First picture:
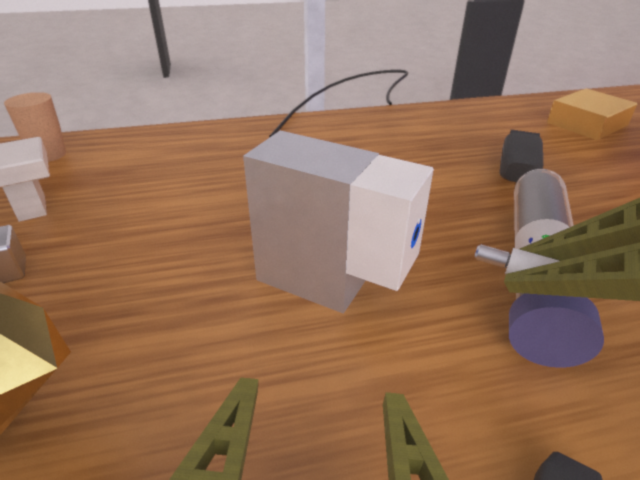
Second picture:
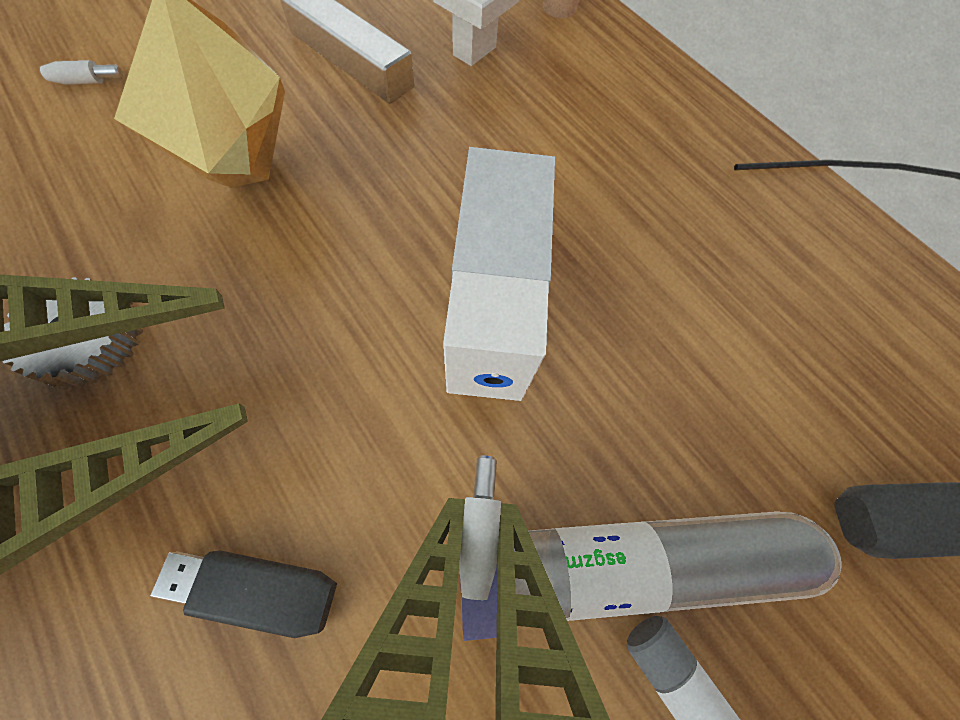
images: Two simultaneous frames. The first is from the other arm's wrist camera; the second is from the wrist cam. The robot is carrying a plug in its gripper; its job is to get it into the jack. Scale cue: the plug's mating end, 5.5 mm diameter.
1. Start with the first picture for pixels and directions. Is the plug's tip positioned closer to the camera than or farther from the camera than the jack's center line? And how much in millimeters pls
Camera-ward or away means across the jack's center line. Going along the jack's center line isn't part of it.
Farther, 0.1 mm
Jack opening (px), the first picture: (416, 233)
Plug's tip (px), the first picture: (476, 251)
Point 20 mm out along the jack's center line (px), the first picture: (471, 249)
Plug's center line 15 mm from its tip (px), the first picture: (521, 264)
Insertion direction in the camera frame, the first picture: [-0.88, -0.28, 0.38]
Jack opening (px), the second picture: (493, 380)
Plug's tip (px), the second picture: (487, 456)
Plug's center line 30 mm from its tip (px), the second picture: (476, 582)
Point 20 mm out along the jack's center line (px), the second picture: (487, 450)
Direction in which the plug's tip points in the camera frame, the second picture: [0.09, -0.92, 0.37]
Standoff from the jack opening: 21.6 mm
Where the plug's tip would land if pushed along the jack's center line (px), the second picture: (493, 381)
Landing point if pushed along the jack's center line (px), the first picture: (416, 233)
